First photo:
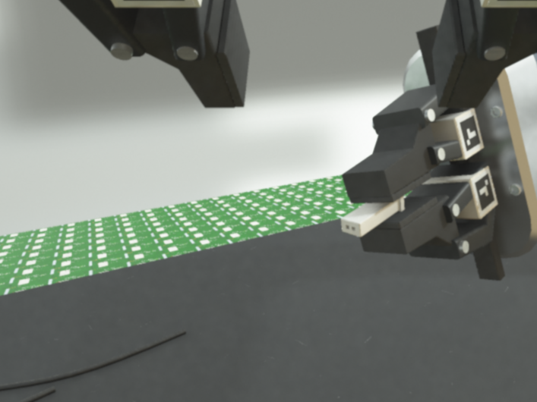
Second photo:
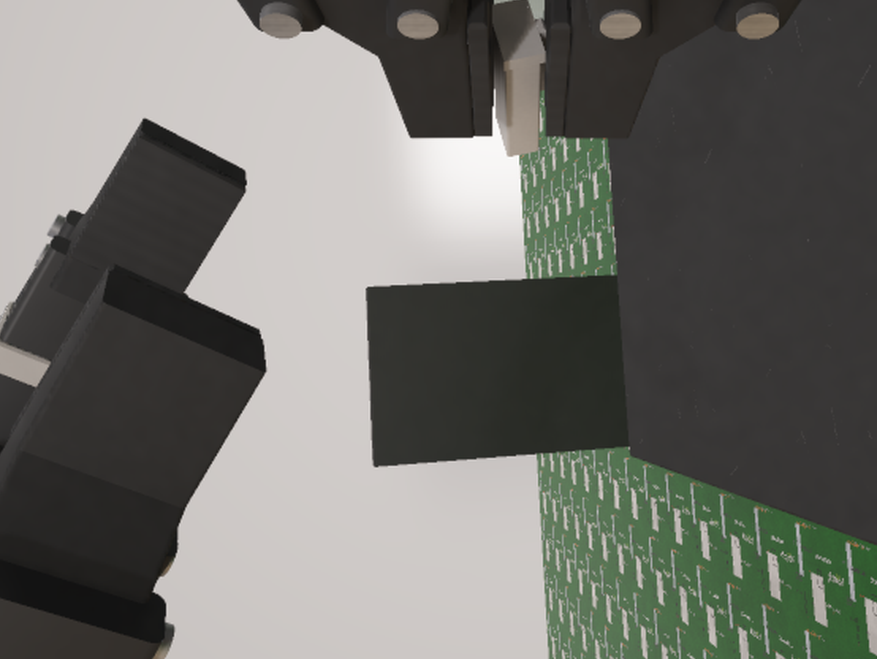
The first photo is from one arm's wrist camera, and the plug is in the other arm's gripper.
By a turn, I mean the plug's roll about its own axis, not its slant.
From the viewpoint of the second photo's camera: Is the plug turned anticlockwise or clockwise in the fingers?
anticlockwise
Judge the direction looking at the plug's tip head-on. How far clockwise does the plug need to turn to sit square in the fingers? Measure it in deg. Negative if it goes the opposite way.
-14
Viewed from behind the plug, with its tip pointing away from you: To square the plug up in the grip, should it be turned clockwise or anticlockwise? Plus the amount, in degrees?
clockwise, 14 deg
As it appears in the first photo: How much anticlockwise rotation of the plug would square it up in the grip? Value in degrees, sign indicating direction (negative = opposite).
14
